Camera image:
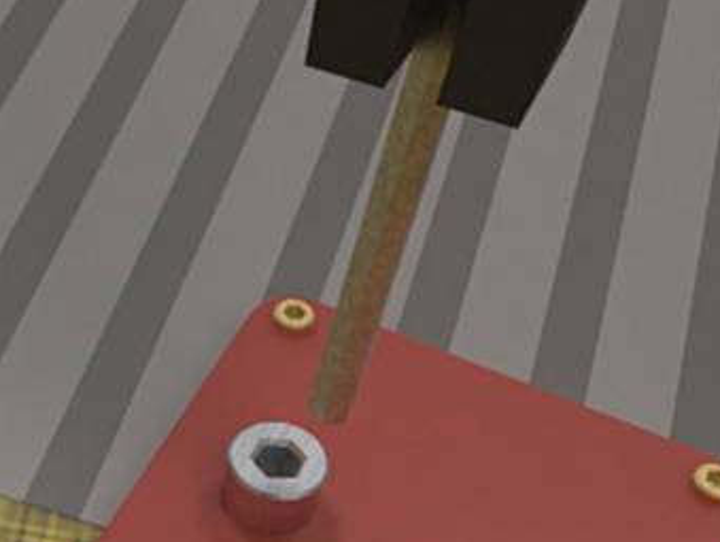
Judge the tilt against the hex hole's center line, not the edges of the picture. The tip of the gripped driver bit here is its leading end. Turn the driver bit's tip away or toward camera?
away
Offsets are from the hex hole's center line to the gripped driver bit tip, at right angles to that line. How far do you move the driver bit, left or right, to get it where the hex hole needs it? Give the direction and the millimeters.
3.8 mm left
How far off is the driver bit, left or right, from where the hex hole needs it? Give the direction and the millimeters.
3.8 mm right
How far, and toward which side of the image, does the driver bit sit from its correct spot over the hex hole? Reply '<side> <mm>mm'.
right 3.8mm
